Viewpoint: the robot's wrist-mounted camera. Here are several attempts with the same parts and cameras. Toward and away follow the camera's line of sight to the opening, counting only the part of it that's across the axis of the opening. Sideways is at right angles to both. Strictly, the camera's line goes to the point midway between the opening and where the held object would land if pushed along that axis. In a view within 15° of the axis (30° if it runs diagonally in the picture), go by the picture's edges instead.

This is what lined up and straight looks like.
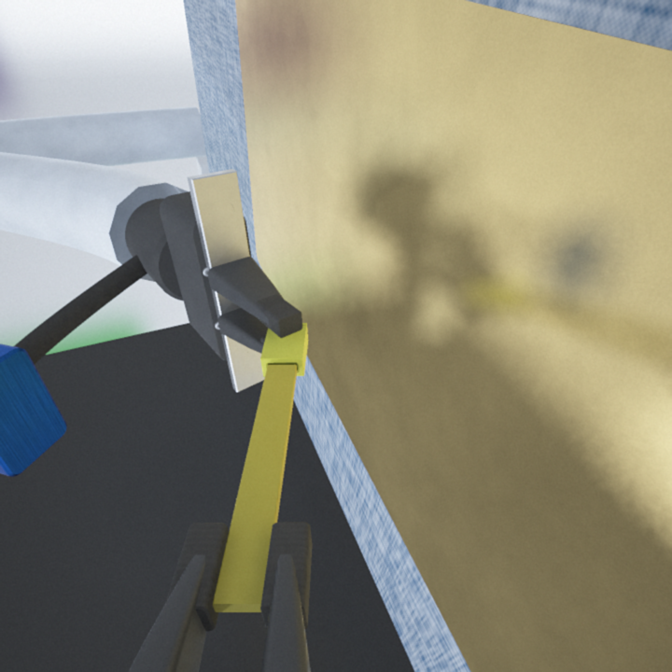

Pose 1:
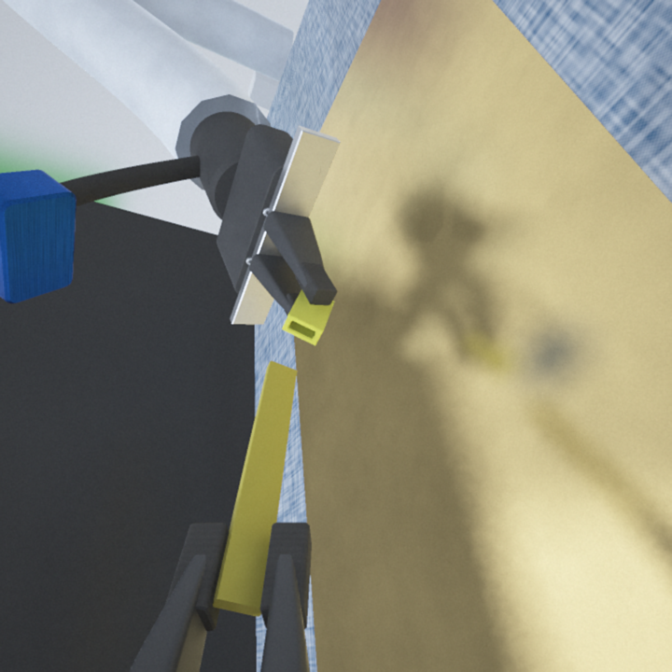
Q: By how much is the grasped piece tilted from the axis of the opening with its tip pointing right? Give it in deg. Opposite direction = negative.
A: -9
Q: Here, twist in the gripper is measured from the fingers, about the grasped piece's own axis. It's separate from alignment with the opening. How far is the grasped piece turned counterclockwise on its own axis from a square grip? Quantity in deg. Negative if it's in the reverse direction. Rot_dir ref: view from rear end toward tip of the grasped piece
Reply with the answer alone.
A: -28
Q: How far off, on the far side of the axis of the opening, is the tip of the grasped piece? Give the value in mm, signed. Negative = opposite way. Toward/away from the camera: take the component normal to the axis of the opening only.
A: 3.8

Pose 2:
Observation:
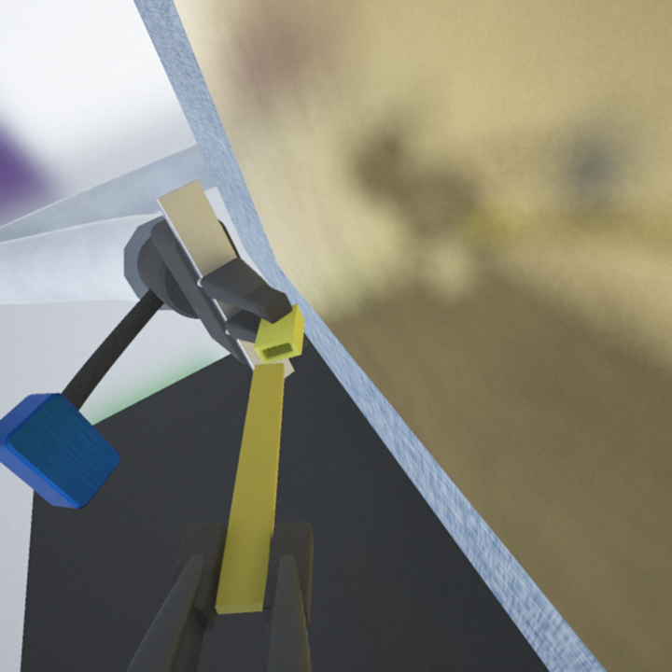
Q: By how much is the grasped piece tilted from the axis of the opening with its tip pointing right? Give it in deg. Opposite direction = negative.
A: -3
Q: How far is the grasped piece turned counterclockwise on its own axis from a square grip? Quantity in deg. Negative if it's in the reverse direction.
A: 0
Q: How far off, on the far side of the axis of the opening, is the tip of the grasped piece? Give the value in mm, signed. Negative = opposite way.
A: 5.3

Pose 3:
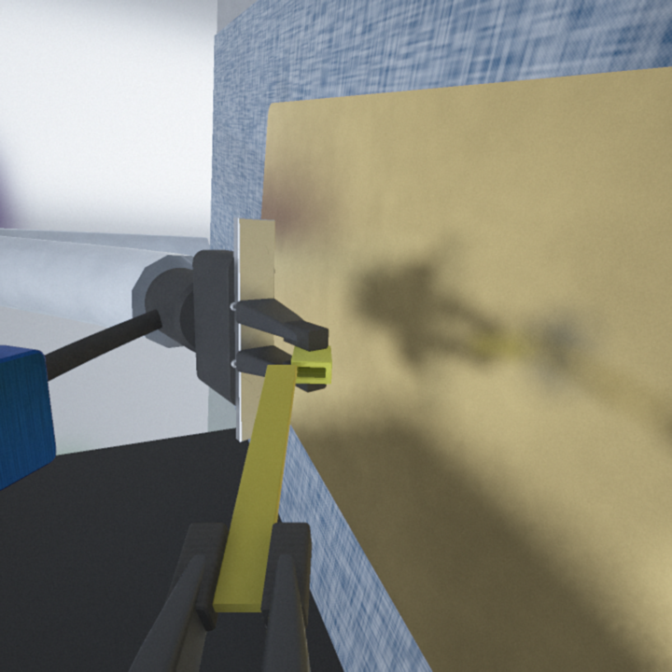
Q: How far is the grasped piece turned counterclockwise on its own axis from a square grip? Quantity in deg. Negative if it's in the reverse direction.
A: -1
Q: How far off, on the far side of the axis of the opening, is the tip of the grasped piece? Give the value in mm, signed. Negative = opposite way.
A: -0.5

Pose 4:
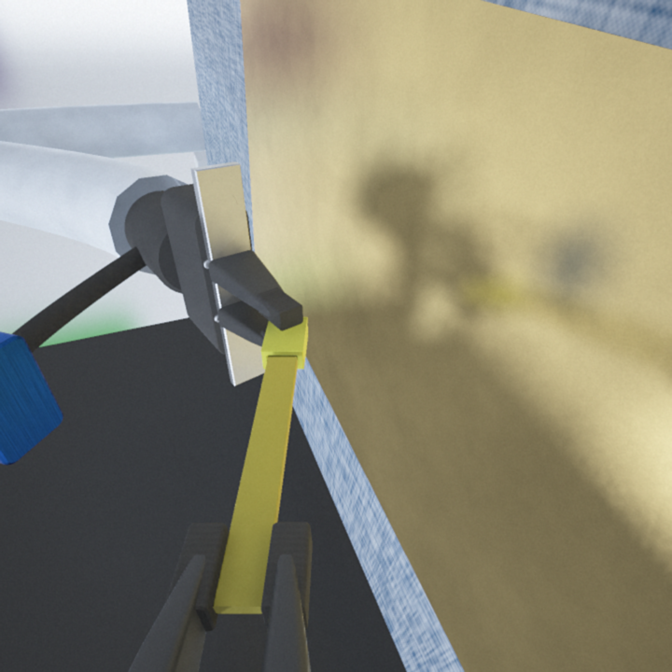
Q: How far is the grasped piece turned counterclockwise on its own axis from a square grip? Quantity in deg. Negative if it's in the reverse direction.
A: 0
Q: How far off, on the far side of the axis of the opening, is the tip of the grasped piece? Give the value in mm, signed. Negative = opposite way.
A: -2.4

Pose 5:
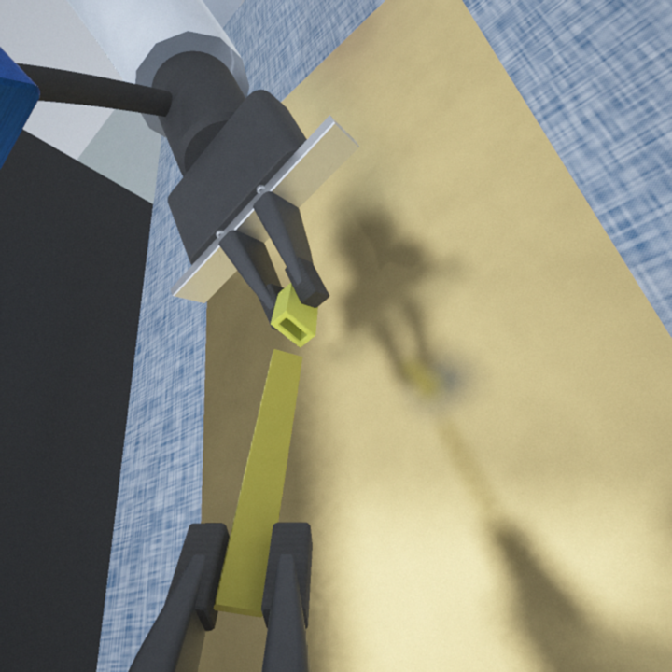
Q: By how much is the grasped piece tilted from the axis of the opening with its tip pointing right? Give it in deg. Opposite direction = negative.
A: 1
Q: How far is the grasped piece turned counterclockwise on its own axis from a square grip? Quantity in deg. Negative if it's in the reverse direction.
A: -20
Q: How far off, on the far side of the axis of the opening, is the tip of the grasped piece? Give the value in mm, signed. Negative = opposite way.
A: 3.6
